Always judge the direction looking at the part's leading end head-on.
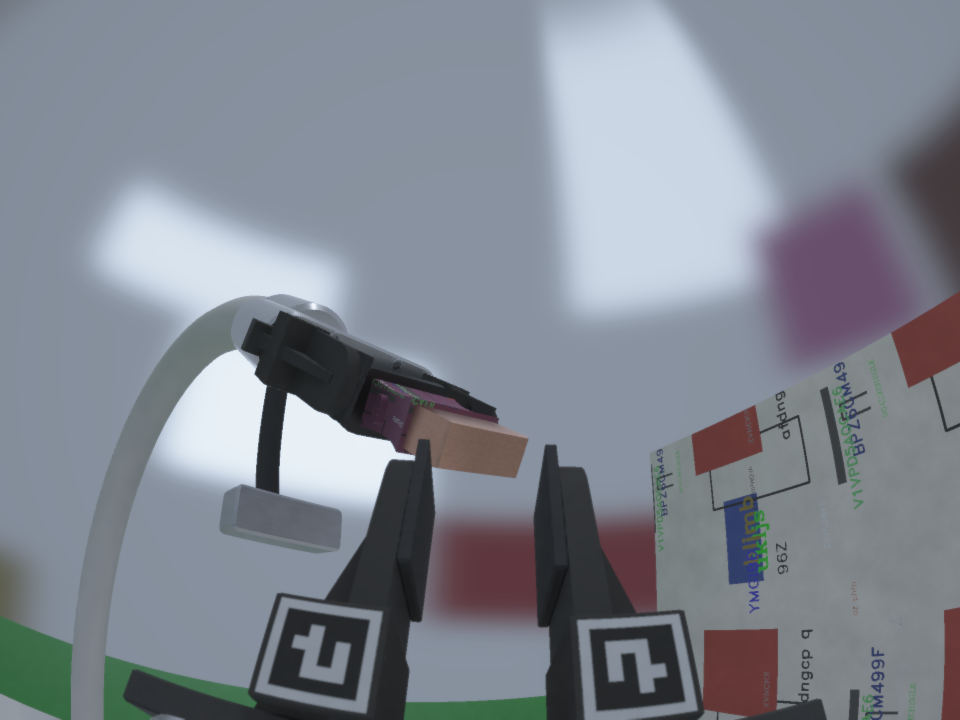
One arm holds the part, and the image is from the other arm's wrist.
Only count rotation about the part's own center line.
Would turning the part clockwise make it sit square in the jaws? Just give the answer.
Yes
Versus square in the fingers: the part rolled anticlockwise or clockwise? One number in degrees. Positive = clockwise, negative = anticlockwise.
-6
